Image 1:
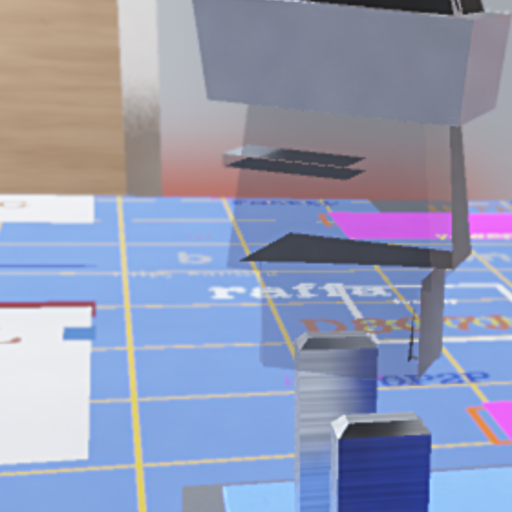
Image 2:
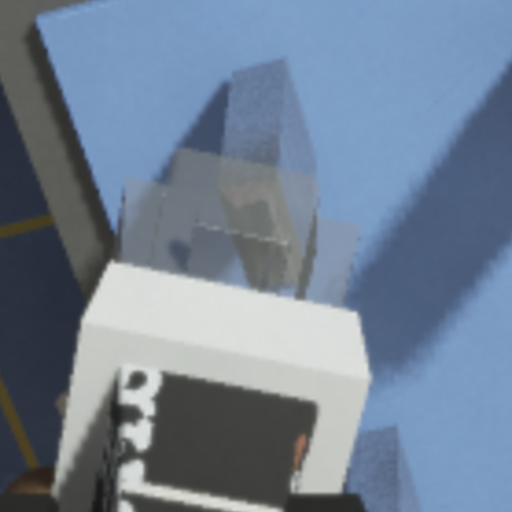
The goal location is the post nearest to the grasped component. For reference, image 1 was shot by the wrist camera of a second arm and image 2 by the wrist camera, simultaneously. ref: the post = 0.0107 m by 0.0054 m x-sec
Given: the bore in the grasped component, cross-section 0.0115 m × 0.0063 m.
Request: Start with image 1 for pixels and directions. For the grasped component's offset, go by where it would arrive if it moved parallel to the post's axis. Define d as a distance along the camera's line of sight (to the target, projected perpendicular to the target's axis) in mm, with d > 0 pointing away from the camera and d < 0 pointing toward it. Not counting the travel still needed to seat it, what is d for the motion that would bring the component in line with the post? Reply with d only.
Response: 2
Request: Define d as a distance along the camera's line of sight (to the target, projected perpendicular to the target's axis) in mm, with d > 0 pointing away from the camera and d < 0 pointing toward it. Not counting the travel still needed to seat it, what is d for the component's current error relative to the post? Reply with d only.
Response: -2
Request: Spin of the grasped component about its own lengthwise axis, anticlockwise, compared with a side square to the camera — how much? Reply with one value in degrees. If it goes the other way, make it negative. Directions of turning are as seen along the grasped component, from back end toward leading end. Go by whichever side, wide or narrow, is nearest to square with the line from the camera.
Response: -18
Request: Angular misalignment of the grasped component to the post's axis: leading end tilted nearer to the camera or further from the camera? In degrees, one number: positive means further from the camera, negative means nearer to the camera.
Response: +1
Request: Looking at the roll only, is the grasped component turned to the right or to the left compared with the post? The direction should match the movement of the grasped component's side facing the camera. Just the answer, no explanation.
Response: left
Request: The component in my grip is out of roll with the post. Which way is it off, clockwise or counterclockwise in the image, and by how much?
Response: Clockwise, by 28°.
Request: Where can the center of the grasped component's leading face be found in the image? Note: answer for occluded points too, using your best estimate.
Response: (354, 359)
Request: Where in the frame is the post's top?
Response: (381, 417)
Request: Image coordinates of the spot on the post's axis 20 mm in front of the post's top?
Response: (385, 247)
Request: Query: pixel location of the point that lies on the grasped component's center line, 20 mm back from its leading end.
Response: (357, 181)
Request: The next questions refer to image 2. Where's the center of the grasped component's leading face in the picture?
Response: (228, 255)
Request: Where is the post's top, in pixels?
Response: (264, 244)
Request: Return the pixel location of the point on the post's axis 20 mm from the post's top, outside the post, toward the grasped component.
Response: (254, 363)
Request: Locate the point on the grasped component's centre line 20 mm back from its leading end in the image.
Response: (209, 383)
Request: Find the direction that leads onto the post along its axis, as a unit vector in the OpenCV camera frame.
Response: [0.00, -0.54, 0.84]
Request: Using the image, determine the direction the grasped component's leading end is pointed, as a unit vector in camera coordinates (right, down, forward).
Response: [0.02, -0.55, 0.84]
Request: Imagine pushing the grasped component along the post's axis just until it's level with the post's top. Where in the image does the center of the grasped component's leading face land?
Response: (233, 213)
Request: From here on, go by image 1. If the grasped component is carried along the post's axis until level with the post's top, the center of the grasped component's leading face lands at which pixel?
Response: (353, 424)
